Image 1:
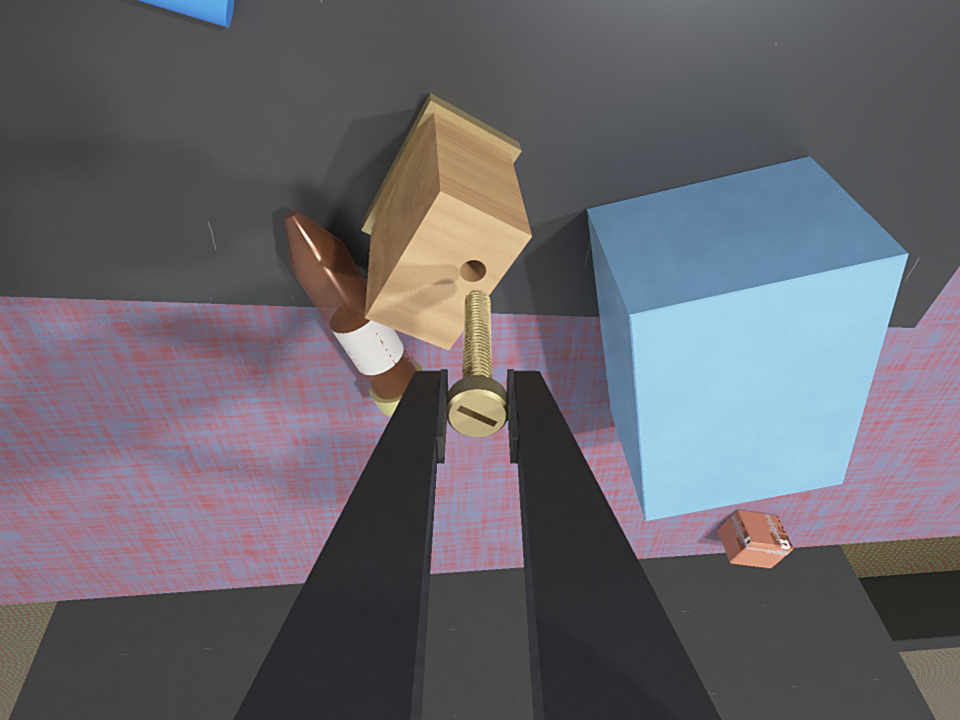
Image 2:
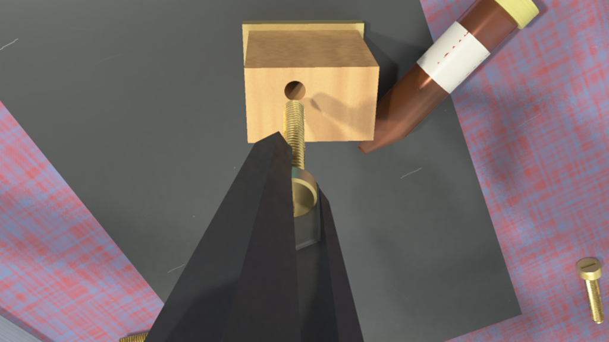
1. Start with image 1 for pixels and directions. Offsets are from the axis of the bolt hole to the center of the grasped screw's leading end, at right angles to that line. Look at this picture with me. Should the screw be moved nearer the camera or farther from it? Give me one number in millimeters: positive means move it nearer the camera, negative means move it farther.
-1.2 mm
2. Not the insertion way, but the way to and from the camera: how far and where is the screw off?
1.2 mm too close to the camera
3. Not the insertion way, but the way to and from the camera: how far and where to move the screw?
1.2 mm farther from the camera
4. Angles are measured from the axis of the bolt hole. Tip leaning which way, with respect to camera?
Away from the camera.
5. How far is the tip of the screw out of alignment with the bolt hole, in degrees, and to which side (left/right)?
4 degrees, right
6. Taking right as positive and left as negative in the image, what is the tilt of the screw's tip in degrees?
4°
